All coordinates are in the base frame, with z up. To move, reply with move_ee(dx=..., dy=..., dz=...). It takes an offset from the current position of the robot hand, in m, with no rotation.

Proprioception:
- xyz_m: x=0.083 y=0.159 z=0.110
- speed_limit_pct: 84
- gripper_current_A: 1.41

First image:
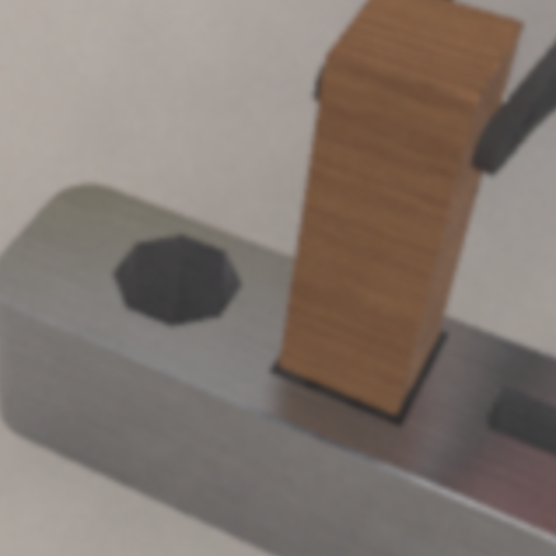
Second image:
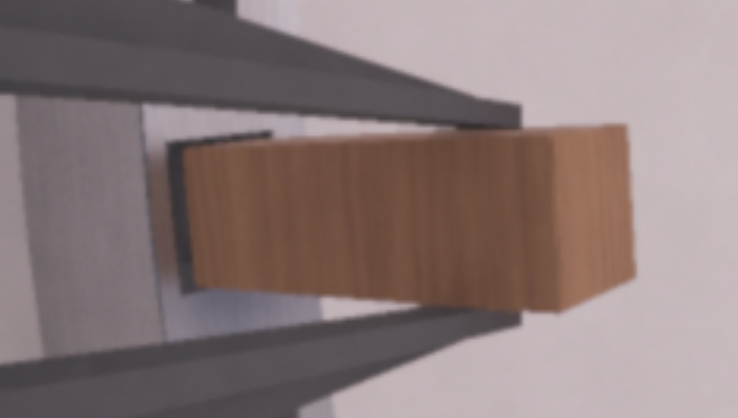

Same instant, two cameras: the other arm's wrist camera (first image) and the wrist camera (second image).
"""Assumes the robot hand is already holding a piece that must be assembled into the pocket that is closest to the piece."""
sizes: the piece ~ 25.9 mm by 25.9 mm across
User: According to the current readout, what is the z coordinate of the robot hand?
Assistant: 0.110
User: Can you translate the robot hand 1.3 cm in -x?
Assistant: move_ee(dx=-0.013, dy=0.000, dz=0.000)
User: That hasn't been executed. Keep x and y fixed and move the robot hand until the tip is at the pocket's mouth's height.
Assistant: move_ee(dx=0.000, dy=0.000, dz=-0.002)
